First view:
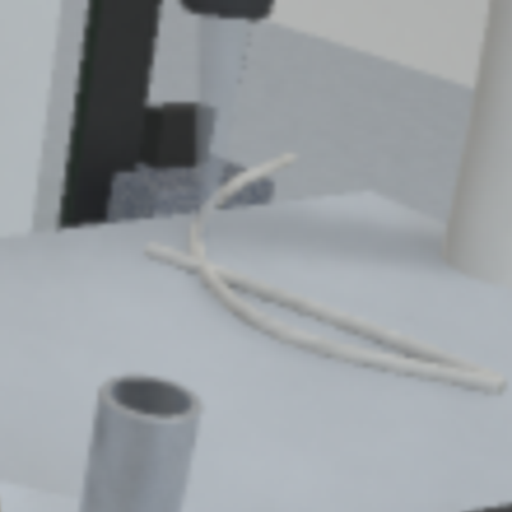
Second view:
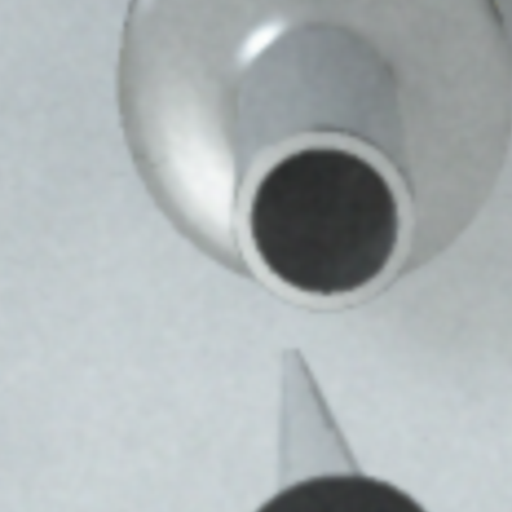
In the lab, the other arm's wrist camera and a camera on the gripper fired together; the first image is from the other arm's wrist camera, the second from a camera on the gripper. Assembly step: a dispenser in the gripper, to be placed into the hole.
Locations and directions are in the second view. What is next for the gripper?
Swing the dispenser's tail end 5 deg left, pivoting on its leading end. Move the dispenser 3 mm right and 2 mm closer to the camera. Then slide it straight in.
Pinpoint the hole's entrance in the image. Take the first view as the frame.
x=151, y=396
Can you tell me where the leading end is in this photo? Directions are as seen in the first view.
x=202, y=243
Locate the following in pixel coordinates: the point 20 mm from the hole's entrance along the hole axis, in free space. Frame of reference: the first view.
x=169, y=293
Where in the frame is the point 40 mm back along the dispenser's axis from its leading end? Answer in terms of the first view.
x=225, y=10
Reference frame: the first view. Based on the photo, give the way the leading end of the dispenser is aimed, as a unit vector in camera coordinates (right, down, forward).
[-0.06, 0.94, 0.33]
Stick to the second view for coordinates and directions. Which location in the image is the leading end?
x=291, y=358
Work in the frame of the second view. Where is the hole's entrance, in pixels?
x=324, y=222
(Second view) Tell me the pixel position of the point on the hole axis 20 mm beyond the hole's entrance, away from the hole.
x=328, y=292
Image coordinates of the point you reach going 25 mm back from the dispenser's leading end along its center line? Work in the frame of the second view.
x=319, y=479
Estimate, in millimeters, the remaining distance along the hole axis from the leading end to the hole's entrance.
30 mm
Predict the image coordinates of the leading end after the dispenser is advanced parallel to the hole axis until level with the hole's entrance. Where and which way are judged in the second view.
x=291, y=245
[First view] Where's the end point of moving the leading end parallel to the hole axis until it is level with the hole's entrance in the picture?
x=174, y=401
